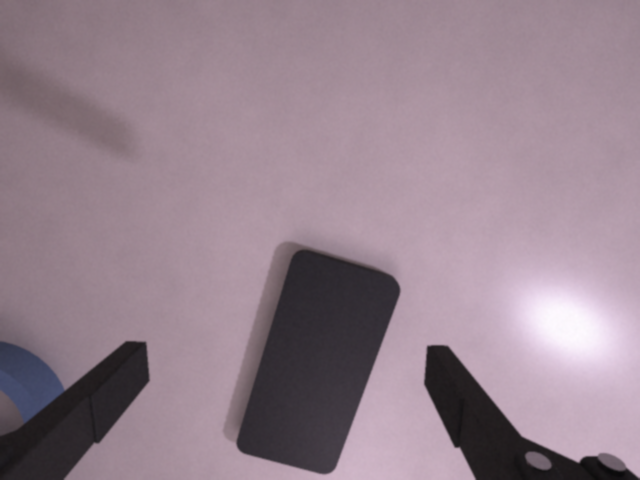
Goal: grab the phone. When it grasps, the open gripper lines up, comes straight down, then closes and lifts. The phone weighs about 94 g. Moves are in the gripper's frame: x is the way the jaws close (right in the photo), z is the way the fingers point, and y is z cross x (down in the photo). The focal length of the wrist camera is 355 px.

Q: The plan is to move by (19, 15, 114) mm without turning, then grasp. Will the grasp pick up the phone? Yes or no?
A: Yes

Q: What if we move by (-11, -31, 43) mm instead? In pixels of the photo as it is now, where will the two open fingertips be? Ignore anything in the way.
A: (162, 249) and (378, 252)

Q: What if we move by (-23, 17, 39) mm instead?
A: (141, 349) and (350, 352)

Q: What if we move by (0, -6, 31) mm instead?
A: (180, 312) and (405, 315)

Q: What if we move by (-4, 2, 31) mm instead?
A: (171, 329) and (395, 332)

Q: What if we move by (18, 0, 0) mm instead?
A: (197, 361) and (473, 365)

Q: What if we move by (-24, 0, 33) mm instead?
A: (131, 321) and (351, 324)
